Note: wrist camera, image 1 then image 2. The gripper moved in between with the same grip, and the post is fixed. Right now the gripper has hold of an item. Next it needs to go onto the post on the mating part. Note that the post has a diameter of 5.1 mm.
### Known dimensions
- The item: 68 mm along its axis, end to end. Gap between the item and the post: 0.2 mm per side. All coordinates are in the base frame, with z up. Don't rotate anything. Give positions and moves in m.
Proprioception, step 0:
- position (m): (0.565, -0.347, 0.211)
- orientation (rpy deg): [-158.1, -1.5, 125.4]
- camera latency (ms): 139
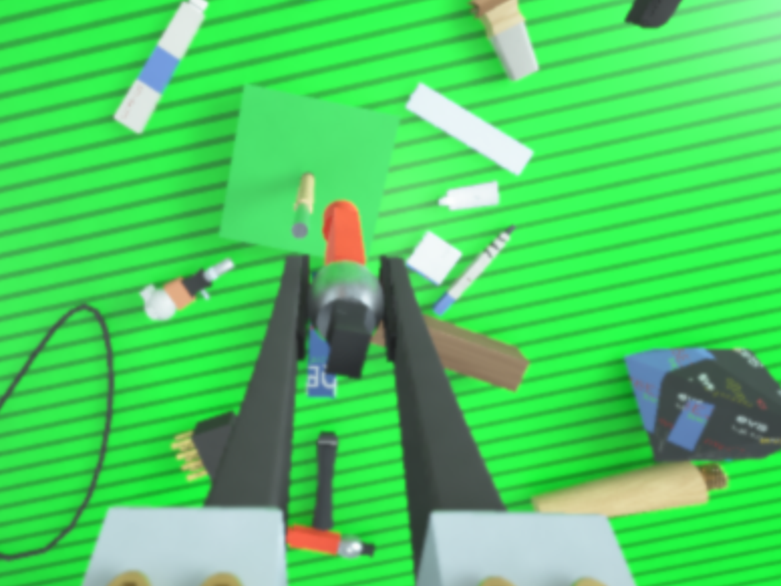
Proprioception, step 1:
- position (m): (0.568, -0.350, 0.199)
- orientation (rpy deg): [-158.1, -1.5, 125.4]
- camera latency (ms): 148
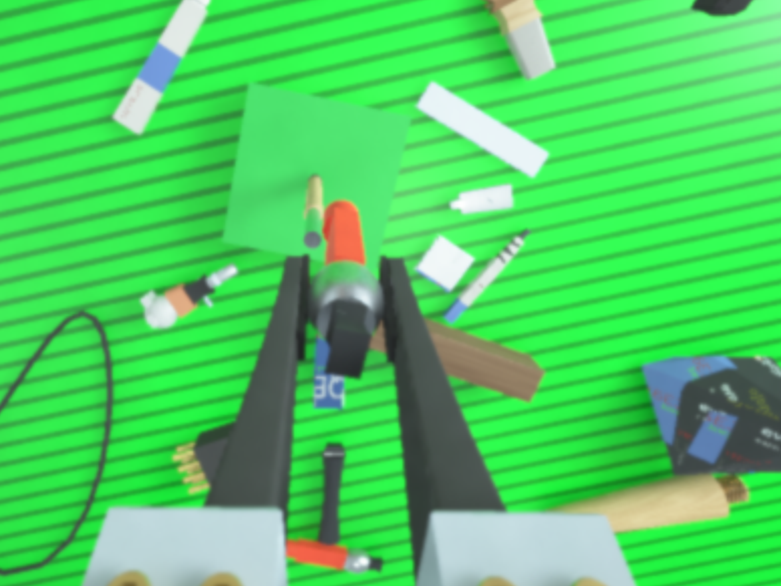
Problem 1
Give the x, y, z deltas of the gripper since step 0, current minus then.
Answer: (0.003, -0.003, -0.012)
